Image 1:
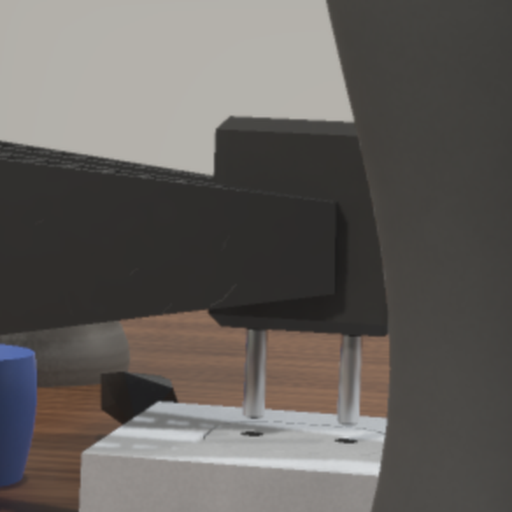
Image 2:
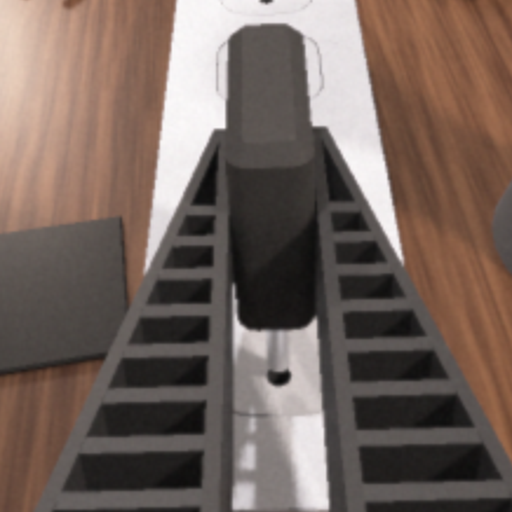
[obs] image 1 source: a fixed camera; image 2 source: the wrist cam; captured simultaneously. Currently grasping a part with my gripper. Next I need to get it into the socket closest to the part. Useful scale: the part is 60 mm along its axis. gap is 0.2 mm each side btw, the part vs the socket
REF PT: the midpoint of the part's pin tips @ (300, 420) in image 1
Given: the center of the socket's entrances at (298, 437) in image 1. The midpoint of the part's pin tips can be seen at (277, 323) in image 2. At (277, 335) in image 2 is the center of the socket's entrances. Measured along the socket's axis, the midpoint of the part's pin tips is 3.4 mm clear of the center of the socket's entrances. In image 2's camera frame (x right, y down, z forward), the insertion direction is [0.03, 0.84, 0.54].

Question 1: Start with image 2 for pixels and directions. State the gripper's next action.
It's lined up and straight, so push it straight in.
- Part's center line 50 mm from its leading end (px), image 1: (312, 169)
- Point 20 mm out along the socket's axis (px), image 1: (303, 337)
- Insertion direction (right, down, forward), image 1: [-0.05, 1.00, 0.05]
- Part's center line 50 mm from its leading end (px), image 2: (268, 124)
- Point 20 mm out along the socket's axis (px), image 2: (274, 264)
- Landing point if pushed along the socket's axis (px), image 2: (277, 335)
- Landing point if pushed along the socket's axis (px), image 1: (299, 437)
